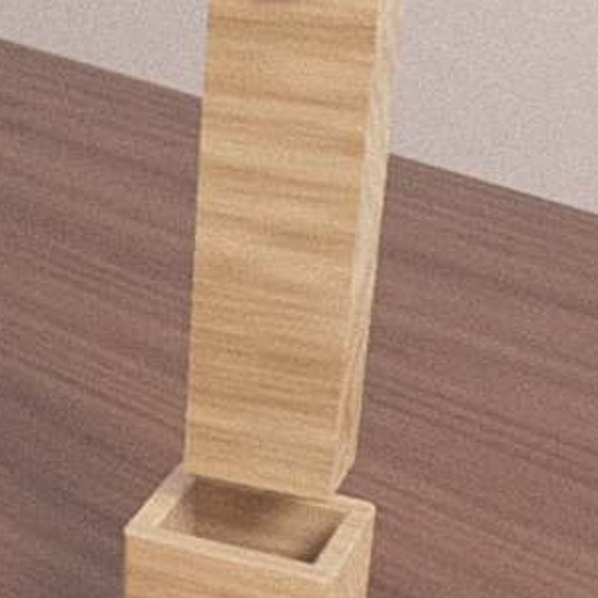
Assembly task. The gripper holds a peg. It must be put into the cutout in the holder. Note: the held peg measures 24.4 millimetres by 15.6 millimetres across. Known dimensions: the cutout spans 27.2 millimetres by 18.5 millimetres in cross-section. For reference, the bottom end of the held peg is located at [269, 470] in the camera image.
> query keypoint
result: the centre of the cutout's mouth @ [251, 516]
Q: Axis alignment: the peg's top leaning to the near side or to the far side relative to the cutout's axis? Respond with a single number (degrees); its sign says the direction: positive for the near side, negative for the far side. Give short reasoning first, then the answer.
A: Leading end at [269, 470]
50 mm back along its center line: [293, 173]
If it were straight, that would be at [290, 176]
The difference has a component of 2.7 px to the far side
At about 2.27 px/mm, that's 2.7 / 2.27 = 1.2 mm
Its top leans asin(1.2 / 50) = 1° that way, so its leading end points to the near side
So: -1
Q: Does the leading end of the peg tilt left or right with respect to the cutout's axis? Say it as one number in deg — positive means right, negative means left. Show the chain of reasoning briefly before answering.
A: Leading end at [269, 470]
50 mm back along its center line: [293, 173]
If it were straight, that would be at [290, 176]
The difference has a component of 2.5 px right
At about 6.75 px/mm, that's 2.5 / 6.75 = 0.4 mm
Its top leans asin(0.4 / 50) = 0° that way
So: 0
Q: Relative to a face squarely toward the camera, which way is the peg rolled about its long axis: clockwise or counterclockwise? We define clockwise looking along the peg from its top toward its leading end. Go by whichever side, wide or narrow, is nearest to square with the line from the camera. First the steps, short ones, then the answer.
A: Across its leading end, its midline runs from [204, 456] to [336, 484]
Square to the camera, that would run from [201, 465] to [338, 475]
So it's rolled about 15° clockwise
So: Clockwise
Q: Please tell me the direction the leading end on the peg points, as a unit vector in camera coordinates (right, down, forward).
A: [-0.04, 0.86, 0.50]
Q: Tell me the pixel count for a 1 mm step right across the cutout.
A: 6.0
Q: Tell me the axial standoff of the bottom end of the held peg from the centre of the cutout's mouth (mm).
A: 9.5
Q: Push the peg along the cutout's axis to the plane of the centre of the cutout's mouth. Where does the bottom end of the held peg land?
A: [266, 520]
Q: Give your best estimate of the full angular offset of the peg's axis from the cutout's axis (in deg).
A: 1
